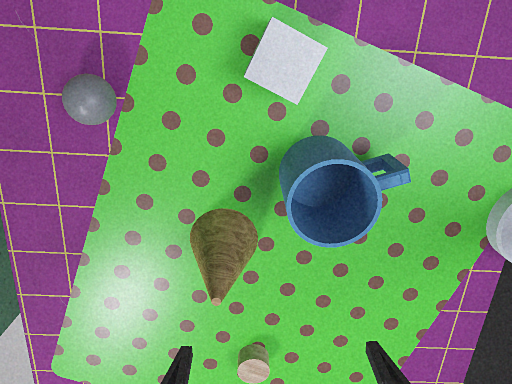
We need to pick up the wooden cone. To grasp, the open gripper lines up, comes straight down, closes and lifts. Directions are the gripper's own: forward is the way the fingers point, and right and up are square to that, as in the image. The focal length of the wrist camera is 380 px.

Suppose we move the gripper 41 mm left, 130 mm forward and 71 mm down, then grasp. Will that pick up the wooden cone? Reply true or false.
true

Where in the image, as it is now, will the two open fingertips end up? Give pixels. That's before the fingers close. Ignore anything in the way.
(170, 298) and (258, 296)

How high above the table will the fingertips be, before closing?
97 mm

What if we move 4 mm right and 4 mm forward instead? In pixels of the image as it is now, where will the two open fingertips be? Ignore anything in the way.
(203, 342) and (371, 338)

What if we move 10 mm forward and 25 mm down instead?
(200, 377) and (354, 372)

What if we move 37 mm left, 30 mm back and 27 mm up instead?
(49, 358) and (280, 352)

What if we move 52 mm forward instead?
(205, 277) and (337, 273)

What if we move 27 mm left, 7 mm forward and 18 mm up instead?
(123, 305) and (297, 301)

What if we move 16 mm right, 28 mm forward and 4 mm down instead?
(235, 312) and (382, 309)

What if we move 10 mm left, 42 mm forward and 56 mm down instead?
(192, 372) and (317, 369)
